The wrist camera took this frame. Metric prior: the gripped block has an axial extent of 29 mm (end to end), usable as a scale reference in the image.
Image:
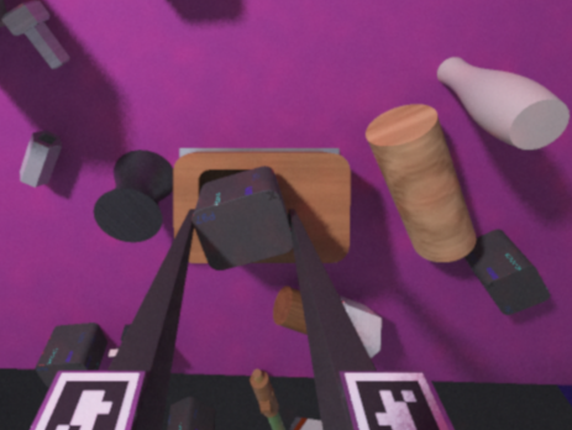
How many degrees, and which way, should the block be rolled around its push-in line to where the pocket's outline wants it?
18° clockwise.

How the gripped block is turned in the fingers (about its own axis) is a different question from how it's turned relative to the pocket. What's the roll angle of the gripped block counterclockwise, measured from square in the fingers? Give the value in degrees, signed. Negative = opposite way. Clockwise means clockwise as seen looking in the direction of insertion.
+18

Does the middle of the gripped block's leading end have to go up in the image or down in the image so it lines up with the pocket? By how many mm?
0.3 mm down

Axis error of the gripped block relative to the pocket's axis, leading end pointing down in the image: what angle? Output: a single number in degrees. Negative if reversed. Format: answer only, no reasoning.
-13

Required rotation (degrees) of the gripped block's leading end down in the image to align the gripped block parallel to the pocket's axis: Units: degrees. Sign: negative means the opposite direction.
+13
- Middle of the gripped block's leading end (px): (243, 201)
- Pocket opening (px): (237, 200)
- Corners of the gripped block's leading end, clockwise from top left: (198, 185), (271, 162), (288, 216), (217, 237)
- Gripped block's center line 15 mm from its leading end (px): (243, 215)
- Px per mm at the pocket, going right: 2.2
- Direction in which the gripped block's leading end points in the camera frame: [0.01, -0.27, 0.96]

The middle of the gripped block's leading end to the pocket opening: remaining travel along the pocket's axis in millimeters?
Hard to tell from nearly end-on: probably 0 to 18 mm. A side view would help.
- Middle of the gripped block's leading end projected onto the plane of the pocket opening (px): (243, 199)
